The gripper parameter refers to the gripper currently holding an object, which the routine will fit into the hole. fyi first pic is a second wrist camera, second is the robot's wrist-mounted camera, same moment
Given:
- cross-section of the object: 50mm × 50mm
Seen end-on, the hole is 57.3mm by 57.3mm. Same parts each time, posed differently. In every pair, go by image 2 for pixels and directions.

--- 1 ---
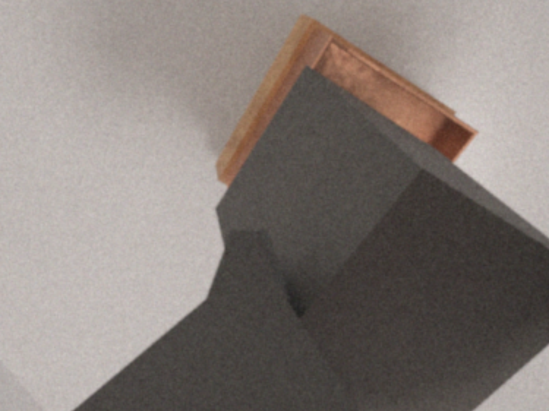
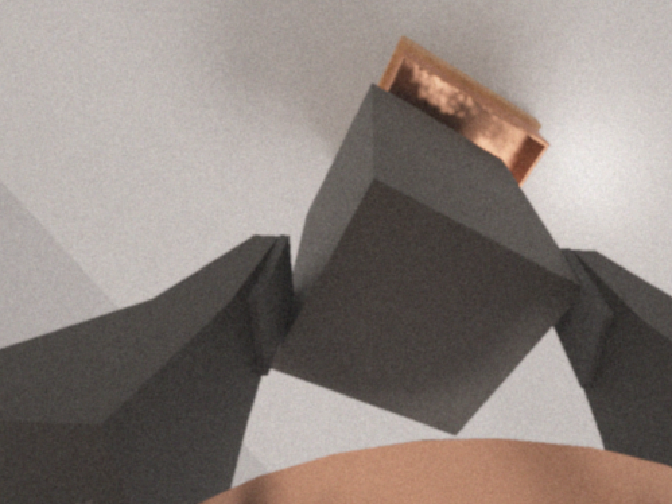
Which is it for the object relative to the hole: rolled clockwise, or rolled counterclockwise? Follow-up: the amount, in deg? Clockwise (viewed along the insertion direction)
Clockwise, 1 degree

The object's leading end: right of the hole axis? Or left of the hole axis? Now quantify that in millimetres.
Left, 12.3 mm

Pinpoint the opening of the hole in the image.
(435, 177)

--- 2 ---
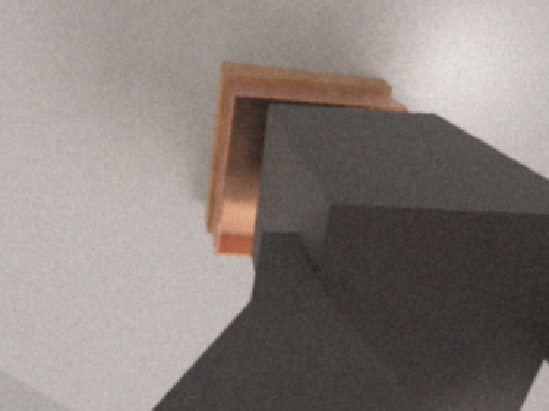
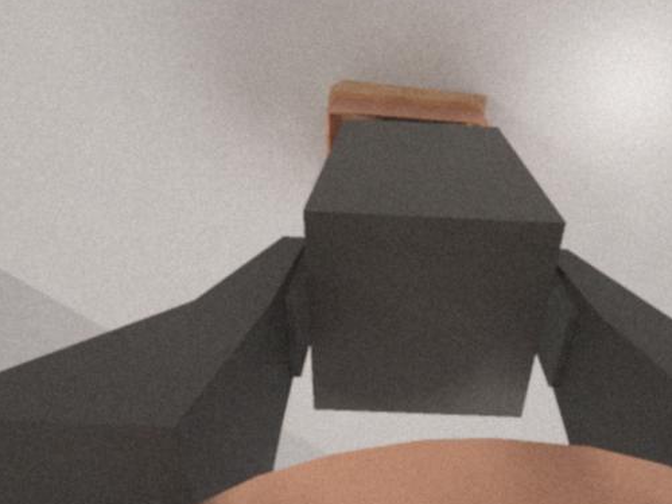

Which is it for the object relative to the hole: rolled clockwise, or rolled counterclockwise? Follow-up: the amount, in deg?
Counterclockwise, 2 degrees

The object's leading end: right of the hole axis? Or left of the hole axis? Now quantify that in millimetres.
Right, 5.5 mm

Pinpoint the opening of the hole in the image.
(401, 195)

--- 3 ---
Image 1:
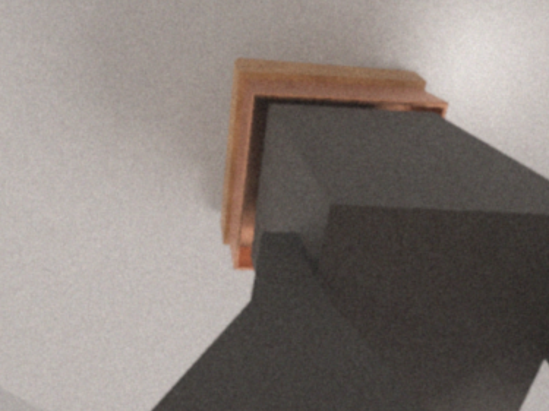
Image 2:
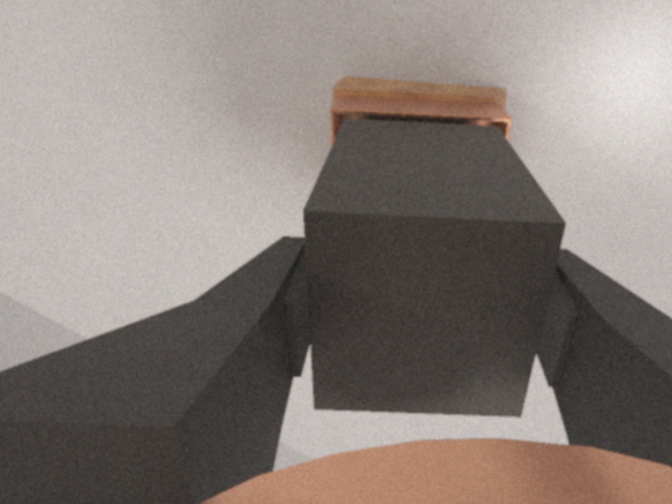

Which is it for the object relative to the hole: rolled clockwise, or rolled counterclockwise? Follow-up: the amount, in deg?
0 degrees

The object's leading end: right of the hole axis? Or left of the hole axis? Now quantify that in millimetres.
Right, 0.3 mm

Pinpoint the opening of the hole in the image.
(415, 201)

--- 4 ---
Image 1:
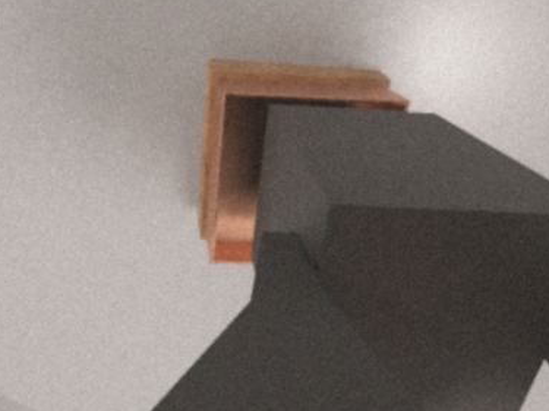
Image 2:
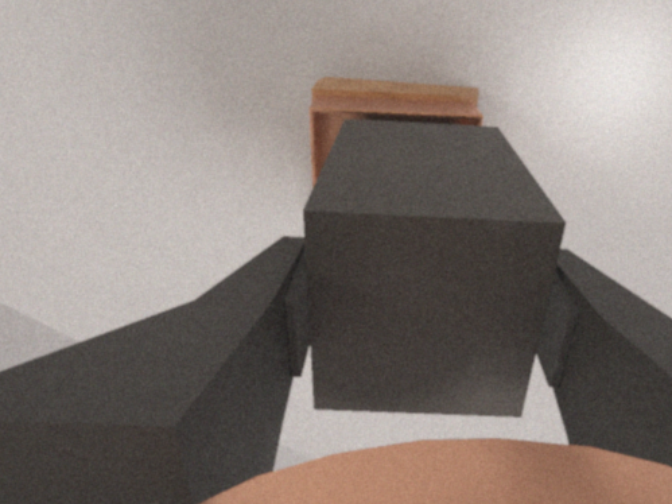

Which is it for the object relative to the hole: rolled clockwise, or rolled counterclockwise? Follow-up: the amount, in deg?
0 degrees

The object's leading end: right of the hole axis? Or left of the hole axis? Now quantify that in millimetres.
Right, 8.3 mm

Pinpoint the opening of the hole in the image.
(393, 196)

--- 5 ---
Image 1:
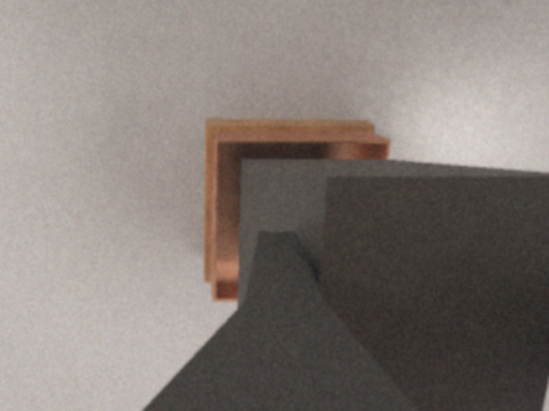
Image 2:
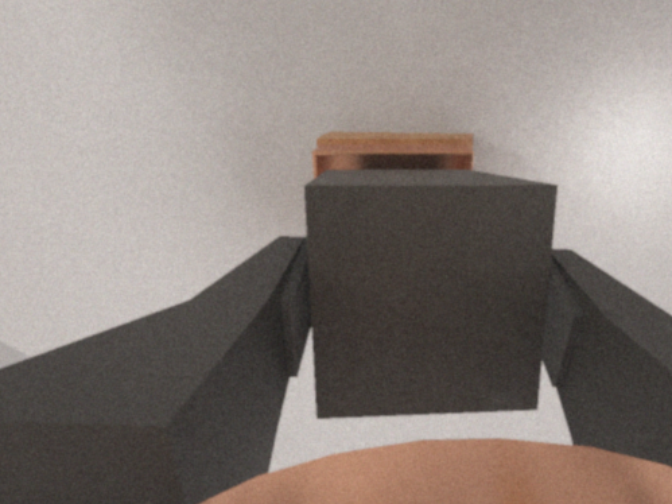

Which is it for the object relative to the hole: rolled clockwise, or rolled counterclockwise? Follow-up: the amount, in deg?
0 degrees

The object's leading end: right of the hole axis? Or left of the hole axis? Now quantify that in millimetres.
Right, 2.4 mm

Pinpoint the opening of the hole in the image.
(393, 231)

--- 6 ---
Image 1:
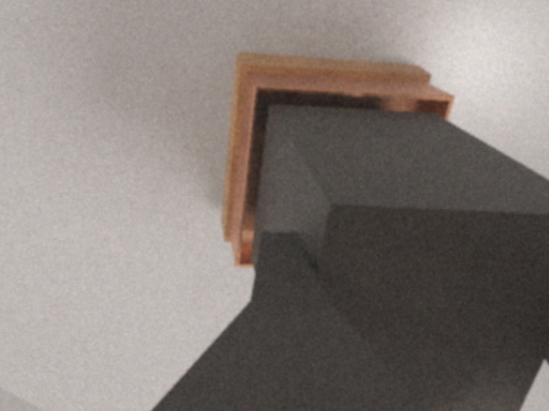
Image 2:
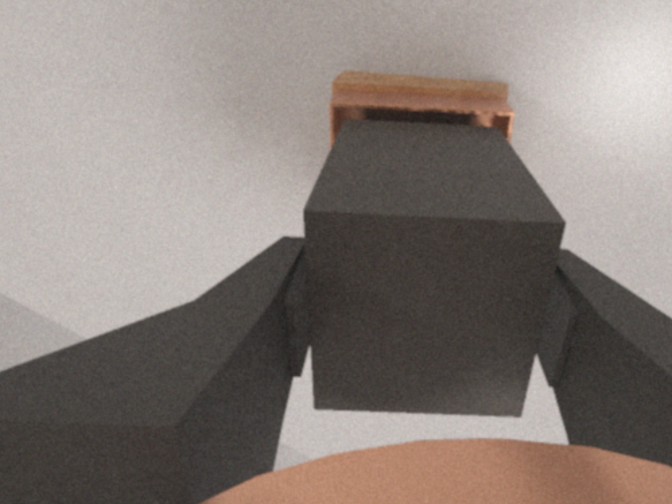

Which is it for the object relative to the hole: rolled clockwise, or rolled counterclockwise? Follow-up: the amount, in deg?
0 degrees

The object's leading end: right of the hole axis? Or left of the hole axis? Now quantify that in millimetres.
0.0 mm

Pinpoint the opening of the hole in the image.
(416, 197)
